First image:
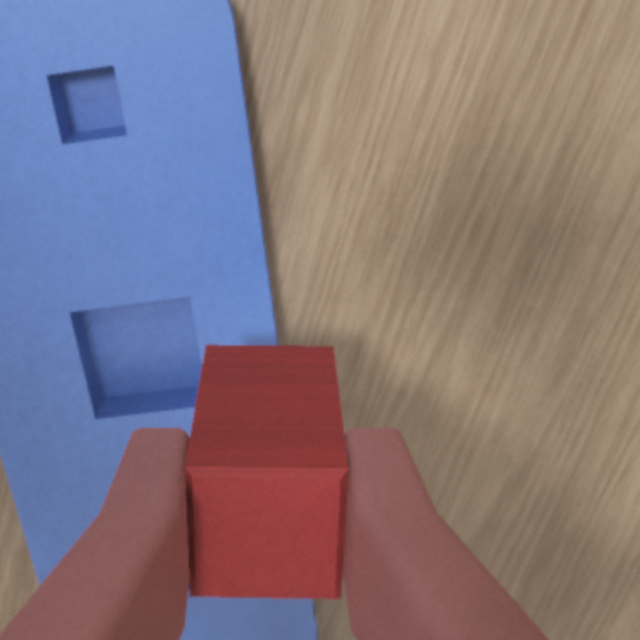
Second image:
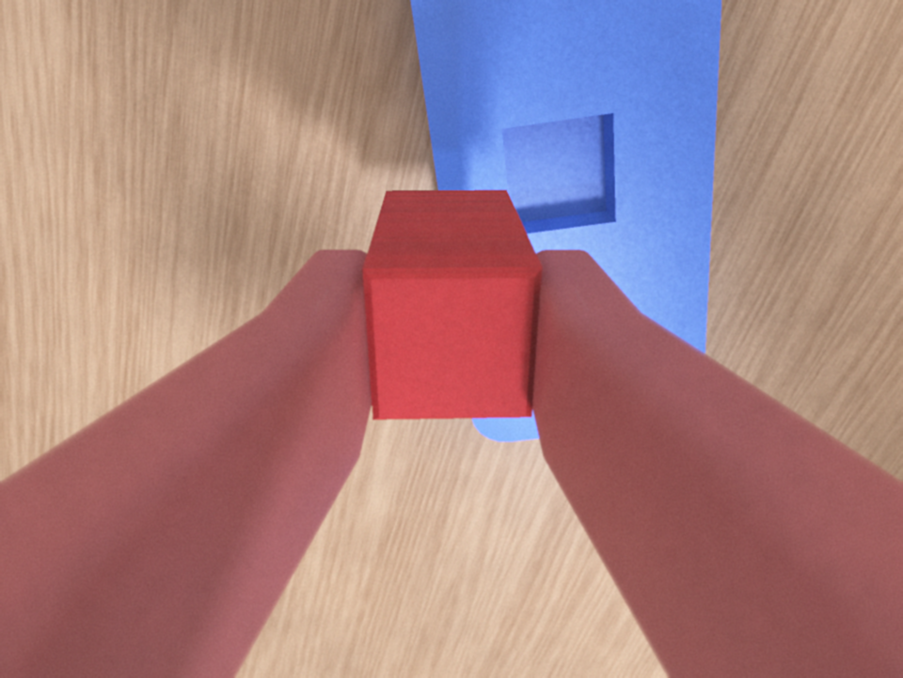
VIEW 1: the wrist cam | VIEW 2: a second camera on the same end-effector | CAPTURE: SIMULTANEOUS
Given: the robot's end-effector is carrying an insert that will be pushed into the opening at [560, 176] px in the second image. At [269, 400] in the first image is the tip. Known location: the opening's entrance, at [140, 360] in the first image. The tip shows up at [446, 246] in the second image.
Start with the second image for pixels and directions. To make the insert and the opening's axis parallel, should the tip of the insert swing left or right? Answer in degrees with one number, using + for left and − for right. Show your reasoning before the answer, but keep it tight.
Tip at [446, 246]
30 mm back along its center line: [450, 304]
If it were straight, that would be at [445, 303]
The difference has a component of 4.8 px right
At about 6.26 px/mm, that's 4.8 / 6.26 = 0.8 mm
Its rear end leans asin(0.8 / 30) = 2° that way, so its tip points left
Answer: -2
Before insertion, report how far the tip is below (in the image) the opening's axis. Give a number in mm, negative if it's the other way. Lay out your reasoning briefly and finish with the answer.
Tip at [446, 246], opening at [560, 176]
Gap along the axis ≈ 34.0 mm
Pushed straight in, it lands at [447, 205]
Its miss has a component of 28.5 px toward the bottom of the picture
Scale that way ≈ 4.02 px/mm
Offset = 28.5 / 4.02 = 7.1 mm
Answer: +7.1
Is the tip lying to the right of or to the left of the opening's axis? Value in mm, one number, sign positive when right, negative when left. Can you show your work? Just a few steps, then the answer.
Tip at [446, 246], opening at [560, 176]
Gap along the axis ≈ 34.0 mm
Pushed straight in, it lands at [447, 205]
Its miss has a component of 112.1 px left
Scale that way ≈ 4.0 px/mm
Offset = 112.1 / 4.0 = 28.0 mm
Answer: -28.0
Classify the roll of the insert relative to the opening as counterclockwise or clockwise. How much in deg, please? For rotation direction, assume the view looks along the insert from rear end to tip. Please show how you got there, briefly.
Across its tip, its midline runs from [394, 246] to [498, 246]
Matched to the opening, that would run from [395, 253] to [498, 239]
So it's rolled about 8° clockwise
Answer: Clockwise, 8 deg
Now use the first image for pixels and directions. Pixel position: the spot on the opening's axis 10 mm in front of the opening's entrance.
[136, 379]
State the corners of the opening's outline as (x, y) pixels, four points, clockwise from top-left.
[69, 312], [189, 296], [209, 405], [95, 419]
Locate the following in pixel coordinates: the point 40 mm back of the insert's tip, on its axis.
[266, 516]
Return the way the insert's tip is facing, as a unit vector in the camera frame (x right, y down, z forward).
[0.03, -0.48, 0.88]
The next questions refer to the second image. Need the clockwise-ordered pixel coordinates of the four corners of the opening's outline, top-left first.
[501, 128], [613, 112], [615, 222], [512, 235]
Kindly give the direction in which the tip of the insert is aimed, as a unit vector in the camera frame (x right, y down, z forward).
[-0.03, -0.44, 0.90]
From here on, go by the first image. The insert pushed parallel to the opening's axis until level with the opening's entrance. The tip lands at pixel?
[266, 330]
